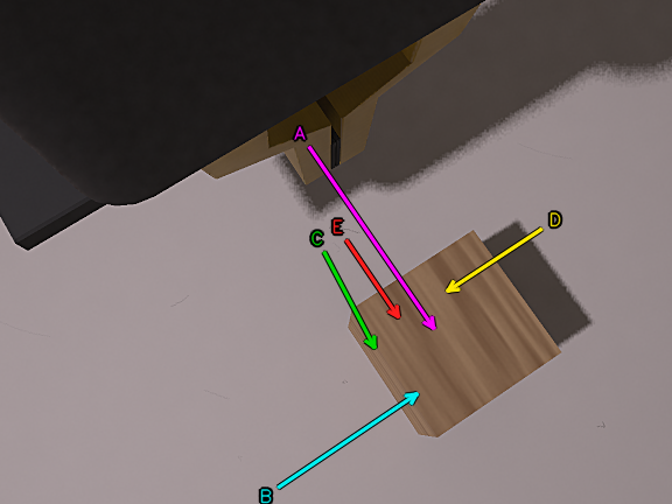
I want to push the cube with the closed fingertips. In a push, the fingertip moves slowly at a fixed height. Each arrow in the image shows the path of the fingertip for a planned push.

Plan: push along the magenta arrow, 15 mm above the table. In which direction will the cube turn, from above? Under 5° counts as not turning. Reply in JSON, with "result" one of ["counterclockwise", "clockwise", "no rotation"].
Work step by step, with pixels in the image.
The push goes from (309, 147) to (433, 327).
In the image, it goes mostly down.
The center of mass is at (444, 338).
The push's line passes through the center of mass.
Pushing down, through the center of mass, slides it with almost no turn.
Answer: {"result": "no rotation"}
